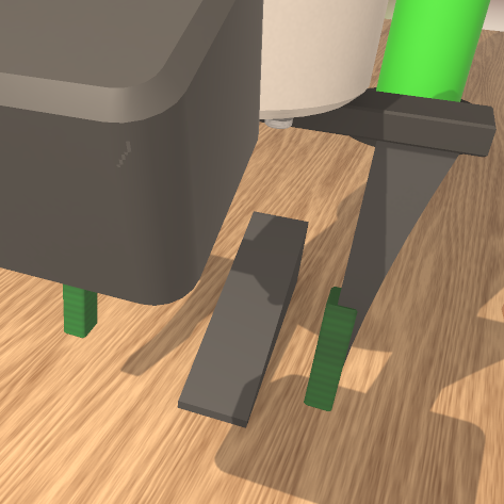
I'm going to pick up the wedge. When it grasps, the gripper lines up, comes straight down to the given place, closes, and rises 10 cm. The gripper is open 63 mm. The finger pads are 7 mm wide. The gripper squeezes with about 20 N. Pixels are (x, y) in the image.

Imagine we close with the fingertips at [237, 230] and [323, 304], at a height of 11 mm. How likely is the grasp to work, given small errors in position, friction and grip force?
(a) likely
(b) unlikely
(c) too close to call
c
